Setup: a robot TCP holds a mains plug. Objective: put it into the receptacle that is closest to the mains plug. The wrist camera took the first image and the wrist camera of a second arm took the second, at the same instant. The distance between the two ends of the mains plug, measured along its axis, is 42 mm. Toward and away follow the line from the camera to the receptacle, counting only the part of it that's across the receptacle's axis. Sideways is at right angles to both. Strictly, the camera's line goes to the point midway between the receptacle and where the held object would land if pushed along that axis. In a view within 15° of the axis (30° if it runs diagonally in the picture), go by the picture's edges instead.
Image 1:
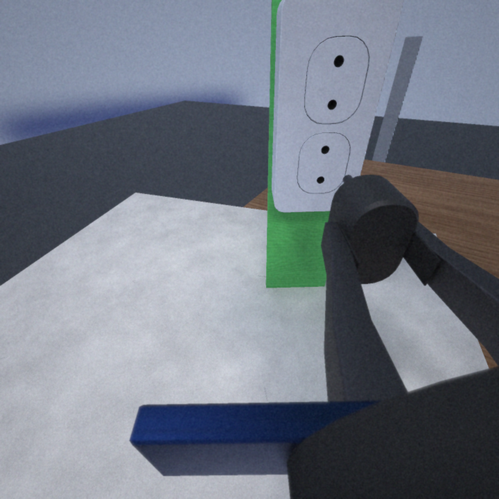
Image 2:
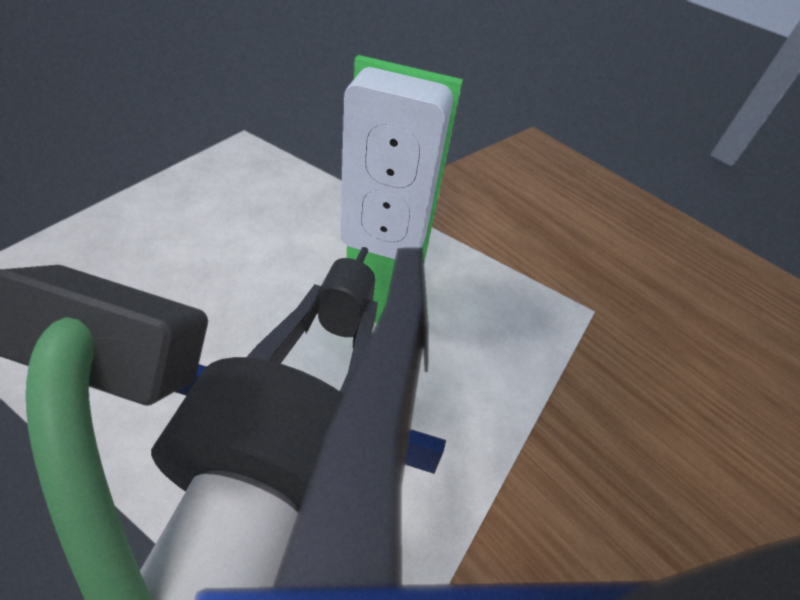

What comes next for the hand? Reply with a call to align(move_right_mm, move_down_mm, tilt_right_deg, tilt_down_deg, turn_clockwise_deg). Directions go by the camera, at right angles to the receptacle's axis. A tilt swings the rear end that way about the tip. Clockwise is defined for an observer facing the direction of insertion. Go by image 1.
align(-0.1, 0.0, 0, 0, 0)
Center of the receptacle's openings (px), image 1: (322, 165)
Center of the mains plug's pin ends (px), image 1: (343, 197)
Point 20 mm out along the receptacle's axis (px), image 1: (331, 178)
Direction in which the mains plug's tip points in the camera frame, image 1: [0.00, -0.63, 0.78]
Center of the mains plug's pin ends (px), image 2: (364, 261)
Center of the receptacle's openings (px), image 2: (385, 217)
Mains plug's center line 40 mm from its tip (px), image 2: (340, 311)
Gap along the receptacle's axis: 43 mm
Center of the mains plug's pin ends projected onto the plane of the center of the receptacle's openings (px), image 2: (385, 217)
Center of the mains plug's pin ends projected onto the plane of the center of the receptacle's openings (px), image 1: (323, 165)
